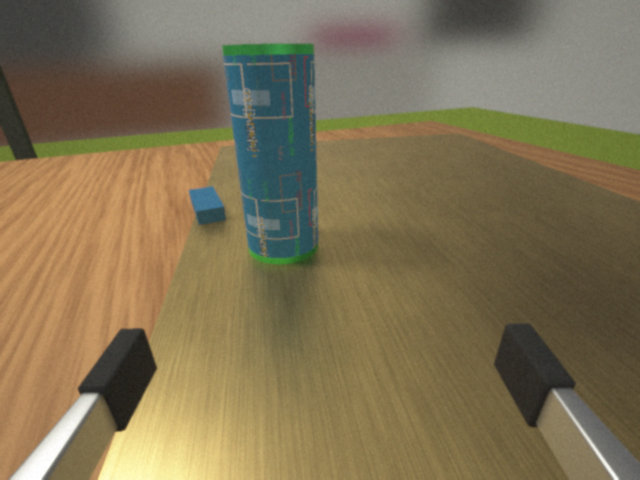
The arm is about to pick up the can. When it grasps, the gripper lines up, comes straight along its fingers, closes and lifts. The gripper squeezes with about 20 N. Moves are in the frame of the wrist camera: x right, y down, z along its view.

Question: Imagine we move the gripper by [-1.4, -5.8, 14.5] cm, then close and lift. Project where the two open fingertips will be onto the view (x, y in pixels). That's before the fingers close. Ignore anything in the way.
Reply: [237, 192] and [363, 190]

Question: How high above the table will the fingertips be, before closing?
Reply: 5.0 cm

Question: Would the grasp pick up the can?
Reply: No.

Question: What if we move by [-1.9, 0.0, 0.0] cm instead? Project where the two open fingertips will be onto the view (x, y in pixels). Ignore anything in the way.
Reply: [73, 348] and [418, 344]

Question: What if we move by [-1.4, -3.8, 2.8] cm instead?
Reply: [150, 202] and [409, 198]

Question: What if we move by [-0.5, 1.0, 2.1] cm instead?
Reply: [168, 361] and [445, 358]

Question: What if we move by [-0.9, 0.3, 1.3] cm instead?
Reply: [141, 345] and [439, 342]
